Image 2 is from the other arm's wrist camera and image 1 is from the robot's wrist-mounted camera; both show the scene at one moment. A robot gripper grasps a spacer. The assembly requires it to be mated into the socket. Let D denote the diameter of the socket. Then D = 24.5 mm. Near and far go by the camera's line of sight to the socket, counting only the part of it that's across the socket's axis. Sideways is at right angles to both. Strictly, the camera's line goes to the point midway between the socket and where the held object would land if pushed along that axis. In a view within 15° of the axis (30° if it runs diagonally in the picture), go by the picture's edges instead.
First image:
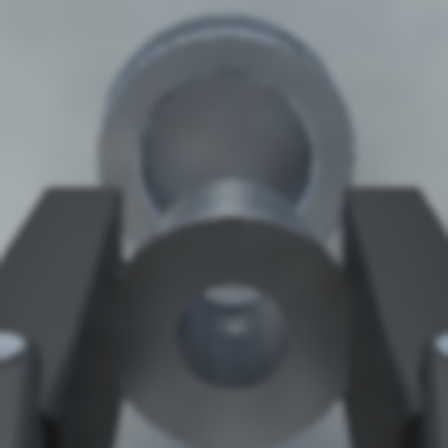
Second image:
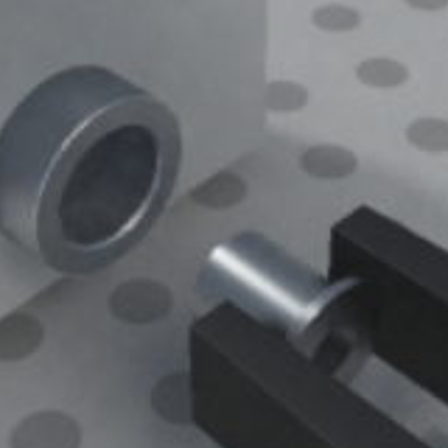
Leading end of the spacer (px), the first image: (233, 259)
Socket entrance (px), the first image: (226, 162)
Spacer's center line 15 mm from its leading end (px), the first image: (232, 306)
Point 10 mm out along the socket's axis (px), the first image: (228, 183)
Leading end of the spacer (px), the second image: (230, 279)
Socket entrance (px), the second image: (112, 188)
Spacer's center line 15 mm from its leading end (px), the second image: (293, 324)
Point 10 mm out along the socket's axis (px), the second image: (149, 212)
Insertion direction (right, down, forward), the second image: [-0.71, -0.42, 0.56]
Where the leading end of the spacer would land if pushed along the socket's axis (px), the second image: (113, 201)
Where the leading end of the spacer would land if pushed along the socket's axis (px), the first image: (226, 185)
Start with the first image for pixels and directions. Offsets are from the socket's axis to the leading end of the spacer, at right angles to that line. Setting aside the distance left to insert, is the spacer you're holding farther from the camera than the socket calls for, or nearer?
Farther
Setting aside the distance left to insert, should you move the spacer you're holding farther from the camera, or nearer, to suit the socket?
Nearer
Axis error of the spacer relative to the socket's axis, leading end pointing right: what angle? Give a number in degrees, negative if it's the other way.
+2
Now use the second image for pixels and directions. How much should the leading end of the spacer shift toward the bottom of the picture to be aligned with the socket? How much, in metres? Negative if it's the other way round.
-0.0020
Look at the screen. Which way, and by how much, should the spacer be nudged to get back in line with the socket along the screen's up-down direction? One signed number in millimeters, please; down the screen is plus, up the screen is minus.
-2.0 mm
